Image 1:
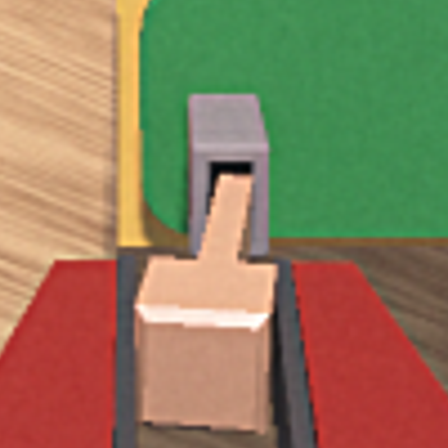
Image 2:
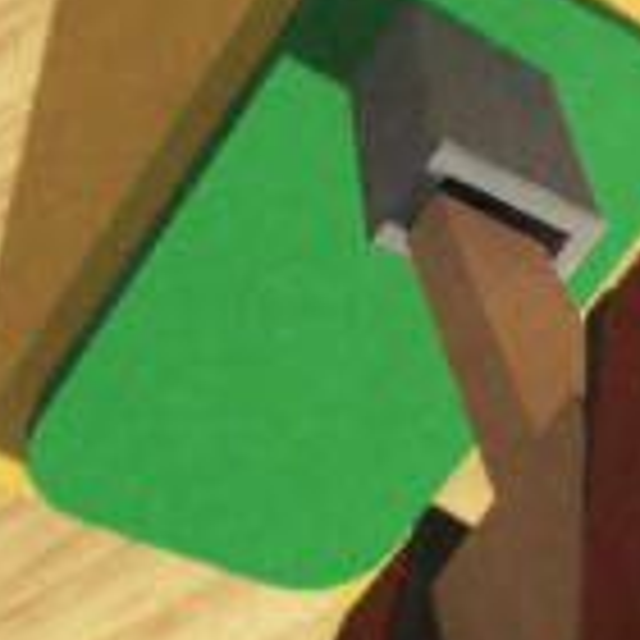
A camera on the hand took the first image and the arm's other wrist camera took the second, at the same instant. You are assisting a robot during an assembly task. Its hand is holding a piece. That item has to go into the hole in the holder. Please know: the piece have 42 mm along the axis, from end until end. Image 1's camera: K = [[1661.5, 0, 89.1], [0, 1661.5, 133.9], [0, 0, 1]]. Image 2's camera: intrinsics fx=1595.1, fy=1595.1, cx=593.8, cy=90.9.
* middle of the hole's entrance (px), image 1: (230, 203)
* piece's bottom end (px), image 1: (235, 210)
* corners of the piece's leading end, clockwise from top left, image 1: (219, 174), (253, 176), (250, 246), (218, 244)
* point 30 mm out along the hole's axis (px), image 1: (246, 312)
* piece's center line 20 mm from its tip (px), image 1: (220, 279)
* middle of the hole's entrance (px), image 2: (488, 234)
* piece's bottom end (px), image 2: (474, 239)
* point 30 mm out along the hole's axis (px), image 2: (575, 587)
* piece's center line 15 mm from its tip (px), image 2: (528, 365)
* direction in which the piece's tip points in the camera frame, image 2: [-0.26, -0.38, 0.89]
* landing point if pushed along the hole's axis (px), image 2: (473, 236)
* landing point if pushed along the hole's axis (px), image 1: (235, 209)

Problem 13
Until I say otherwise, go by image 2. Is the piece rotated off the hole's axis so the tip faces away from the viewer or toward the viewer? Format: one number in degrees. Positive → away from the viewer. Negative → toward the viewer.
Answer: 5

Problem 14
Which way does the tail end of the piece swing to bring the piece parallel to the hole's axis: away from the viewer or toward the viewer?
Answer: away

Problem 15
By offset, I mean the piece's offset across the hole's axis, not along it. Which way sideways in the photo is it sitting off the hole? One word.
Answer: left

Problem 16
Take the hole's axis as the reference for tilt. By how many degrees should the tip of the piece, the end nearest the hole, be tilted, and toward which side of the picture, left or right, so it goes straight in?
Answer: 5° to the right

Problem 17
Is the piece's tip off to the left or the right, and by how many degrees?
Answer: The left, 5°
